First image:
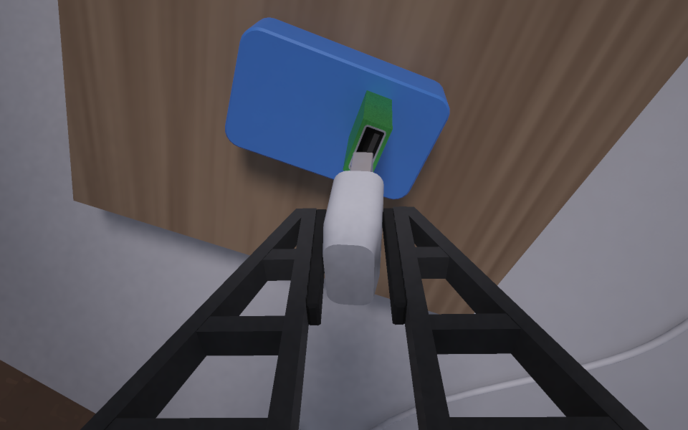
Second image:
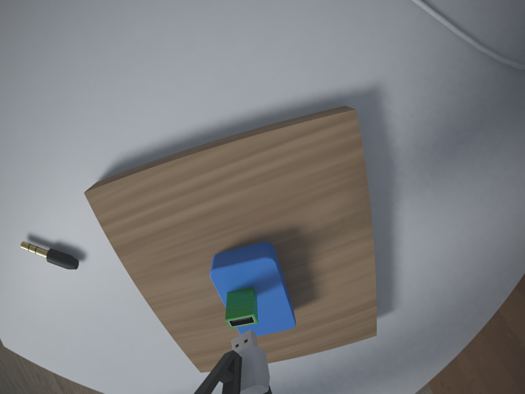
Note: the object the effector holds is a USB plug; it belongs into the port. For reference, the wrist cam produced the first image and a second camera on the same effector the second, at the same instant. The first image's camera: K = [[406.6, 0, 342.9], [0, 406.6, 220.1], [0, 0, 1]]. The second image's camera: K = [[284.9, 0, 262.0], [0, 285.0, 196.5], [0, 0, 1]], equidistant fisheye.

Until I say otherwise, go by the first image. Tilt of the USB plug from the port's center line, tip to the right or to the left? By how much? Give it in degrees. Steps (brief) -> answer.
Tip at (363, 174)
30 mm back along its center line: (350, 268)
If it were straight, that would be at (355, 259)
The difference has a component of 3.7 px to the left
At about 5.66 px/mm, that's 3.7 / 5.66 = 0.7 mm
Its rear end leans asin(0.7 / 30) = 1° that way, so its tip points to the right
Answer: Right, 1°
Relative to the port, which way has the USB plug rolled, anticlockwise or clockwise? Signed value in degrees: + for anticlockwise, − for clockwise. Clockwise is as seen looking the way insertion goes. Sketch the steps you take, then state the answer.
Across its tip, its midline runs from (353, 173) to (372, 174)
Matched to the port, that would run from (354, 170) to (372, 177)
So it's rolled about 21° anticlockwise
Answer: 21
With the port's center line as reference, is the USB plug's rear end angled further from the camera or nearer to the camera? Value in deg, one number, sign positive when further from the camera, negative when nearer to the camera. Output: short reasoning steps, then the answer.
If it were straight, the USB plug would be seen about 30° from end-on
It's seen about 34° from end-on
Its rear end leans 34 - 30 = 4° further from the camera, so its tip points nearer to the camera
Answer: 4
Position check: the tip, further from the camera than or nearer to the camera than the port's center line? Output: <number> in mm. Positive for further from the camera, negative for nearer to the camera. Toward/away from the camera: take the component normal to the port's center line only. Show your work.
The first image: tip at (363, 174), port at (366, 150)
The second image: tip at (243, 336), port at (241, 321)
Let g be the gap along the axis, d the offset away from the first image's camera, and s the offset to the right in the first image
s ≈ -0.3 mm
In the first image it looks 5.4 mm out along the axis: 0.44 g + 0.9 d = 5.4
In the second image it looks 7.4 mm out along the axis: 0.76 g - 0.37 d - 0.54 s = 7.4
Solving: g = 10.1 mm, d = 1.1 mm
Answer: 1.1
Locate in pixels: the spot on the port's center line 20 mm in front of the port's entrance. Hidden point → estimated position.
(362, 192)
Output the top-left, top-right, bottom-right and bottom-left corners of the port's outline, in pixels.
(366, 126), (384, 132), (366, 173), (349, 167)
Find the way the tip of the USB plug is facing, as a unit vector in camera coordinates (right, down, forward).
[0.11, -0.65, 0.76]
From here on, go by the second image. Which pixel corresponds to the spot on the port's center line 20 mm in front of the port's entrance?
(241, 353)
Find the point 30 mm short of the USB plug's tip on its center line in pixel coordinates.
(249, 389)
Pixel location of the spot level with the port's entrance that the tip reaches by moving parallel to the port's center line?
(243, 321)
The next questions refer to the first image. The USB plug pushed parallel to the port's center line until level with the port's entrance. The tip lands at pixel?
(365, 154)
